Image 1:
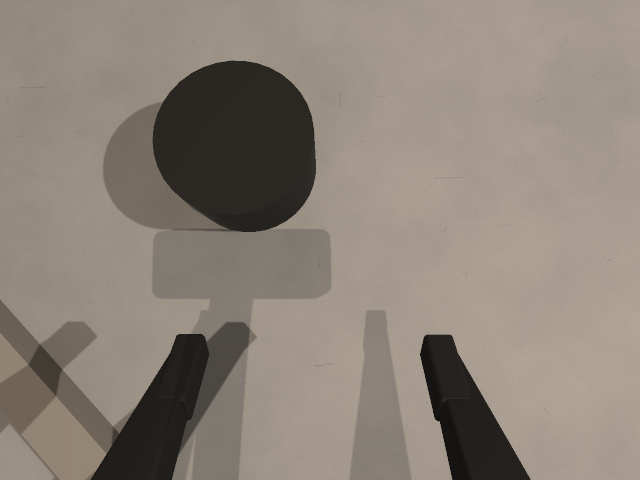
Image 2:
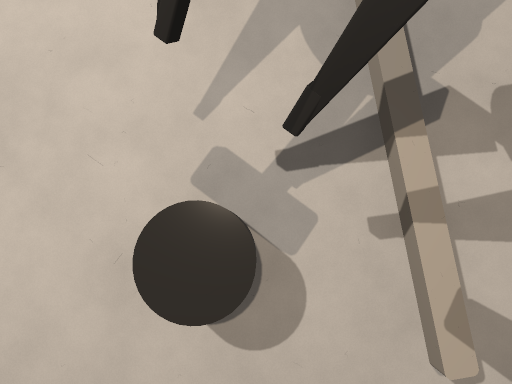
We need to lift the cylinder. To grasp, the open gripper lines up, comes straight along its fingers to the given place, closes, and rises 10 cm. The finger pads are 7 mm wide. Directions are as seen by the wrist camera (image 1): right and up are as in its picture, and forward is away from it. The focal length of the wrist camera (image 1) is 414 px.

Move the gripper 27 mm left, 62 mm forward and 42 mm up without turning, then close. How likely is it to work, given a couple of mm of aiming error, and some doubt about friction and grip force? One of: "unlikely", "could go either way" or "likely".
unlikely

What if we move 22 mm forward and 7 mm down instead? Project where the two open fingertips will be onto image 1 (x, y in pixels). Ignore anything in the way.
[225, 348] and [405, 348]
